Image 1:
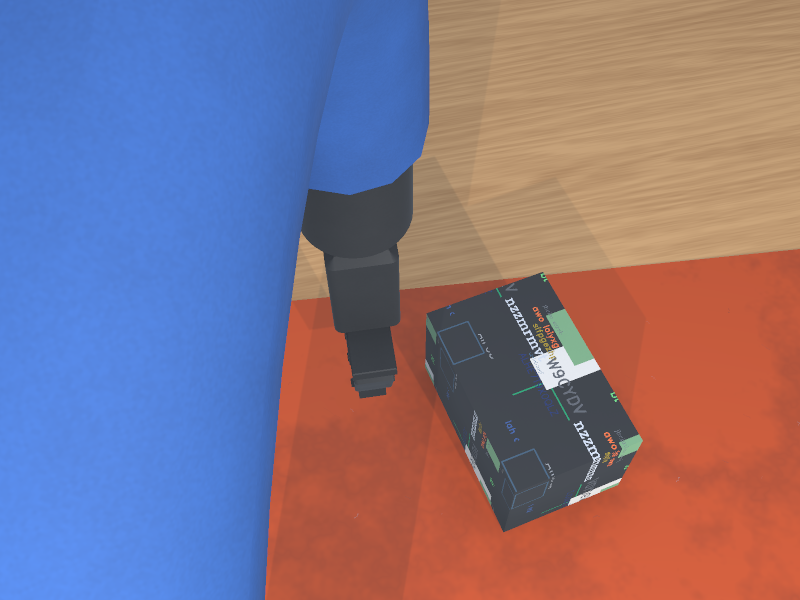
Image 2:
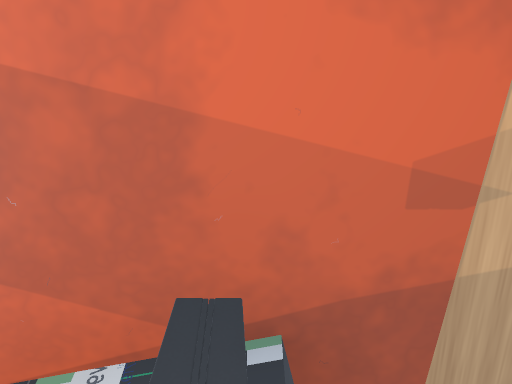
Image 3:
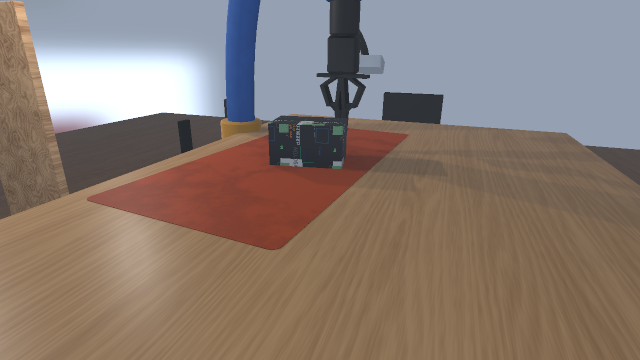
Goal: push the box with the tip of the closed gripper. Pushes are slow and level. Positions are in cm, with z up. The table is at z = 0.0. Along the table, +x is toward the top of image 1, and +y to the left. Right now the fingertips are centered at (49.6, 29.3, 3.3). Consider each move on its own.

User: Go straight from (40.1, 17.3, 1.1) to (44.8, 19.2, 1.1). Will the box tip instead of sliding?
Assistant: No

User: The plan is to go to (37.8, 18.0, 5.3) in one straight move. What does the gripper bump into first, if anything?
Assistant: The box

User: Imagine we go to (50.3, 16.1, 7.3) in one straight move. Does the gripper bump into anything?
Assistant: Yes

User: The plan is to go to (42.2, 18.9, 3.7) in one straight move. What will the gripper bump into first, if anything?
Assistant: The box
